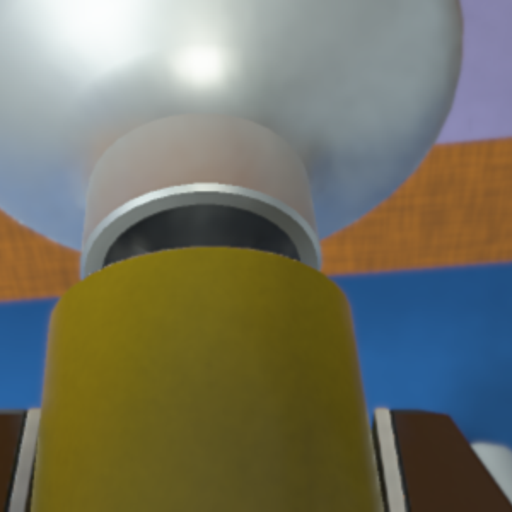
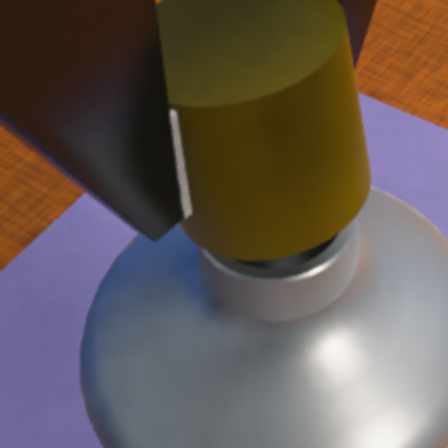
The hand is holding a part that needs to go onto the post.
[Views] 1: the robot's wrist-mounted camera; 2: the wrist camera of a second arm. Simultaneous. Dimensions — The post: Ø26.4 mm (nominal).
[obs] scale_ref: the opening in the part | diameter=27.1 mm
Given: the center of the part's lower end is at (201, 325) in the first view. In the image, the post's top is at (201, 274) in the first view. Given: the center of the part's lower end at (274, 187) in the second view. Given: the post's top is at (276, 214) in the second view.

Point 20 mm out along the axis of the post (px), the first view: (208, 454)
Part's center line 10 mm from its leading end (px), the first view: (204, 426)
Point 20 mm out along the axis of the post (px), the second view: (268, 128)
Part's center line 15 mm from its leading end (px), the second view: (254, 114)
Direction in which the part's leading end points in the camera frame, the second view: [0.06, 0.72, 0.69]
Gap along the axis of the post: 6.4 mm
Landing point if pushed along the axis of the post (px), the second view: (277, 213)
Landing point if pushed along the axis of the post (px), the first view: (199, 275)
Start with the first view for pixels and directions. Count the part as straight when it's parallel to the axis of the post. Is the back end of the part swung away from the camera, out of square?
Yes
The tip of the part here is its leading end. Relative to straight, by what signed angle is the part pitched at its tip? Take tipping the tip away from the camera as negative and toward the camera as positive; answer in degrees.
+10°
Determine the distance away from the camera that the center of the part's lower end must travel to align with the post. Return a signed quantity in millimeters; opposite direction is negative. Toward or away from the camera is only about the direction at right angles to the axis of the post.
-0.1
